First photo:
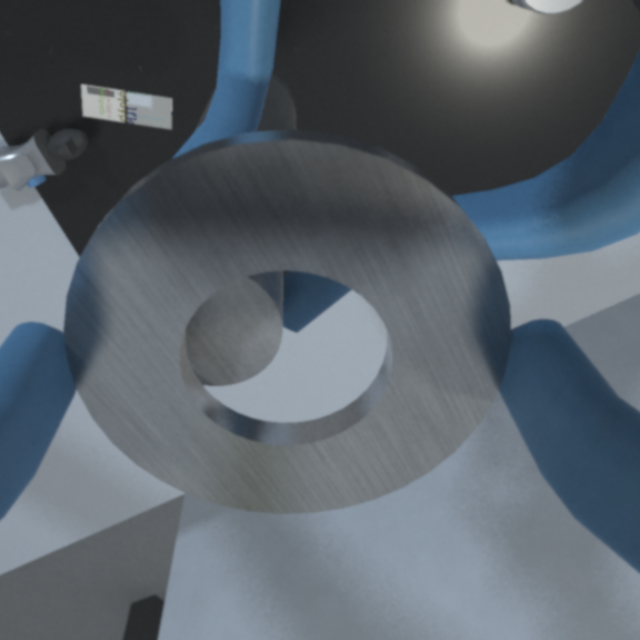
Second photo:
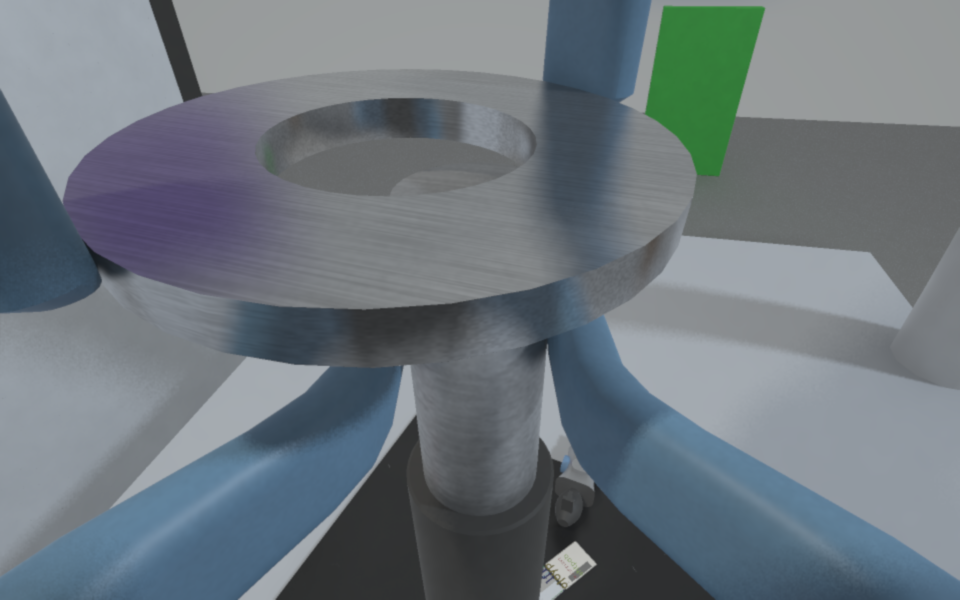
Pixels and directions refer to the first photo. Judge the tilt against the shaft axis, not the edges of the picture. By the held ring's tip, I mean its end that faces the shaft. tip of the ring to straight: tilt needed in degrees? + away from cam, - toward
-3°

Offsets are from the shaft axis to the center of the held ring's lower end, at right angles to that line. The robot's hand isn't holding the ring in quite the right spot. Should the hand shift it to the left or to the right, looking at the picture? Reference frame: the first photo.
It should shift it to the left.

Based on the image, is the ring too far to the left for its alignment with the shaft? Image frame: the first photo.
No

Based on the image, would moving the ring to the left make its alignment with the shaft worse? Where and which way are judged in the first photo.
No

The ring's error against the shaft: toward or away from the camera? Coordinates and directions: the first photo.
Toward

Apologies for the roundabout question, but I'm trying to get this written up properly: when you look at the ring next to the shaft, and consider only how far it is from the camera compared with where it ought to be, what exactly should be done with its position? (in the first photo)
Move it farther from the camera
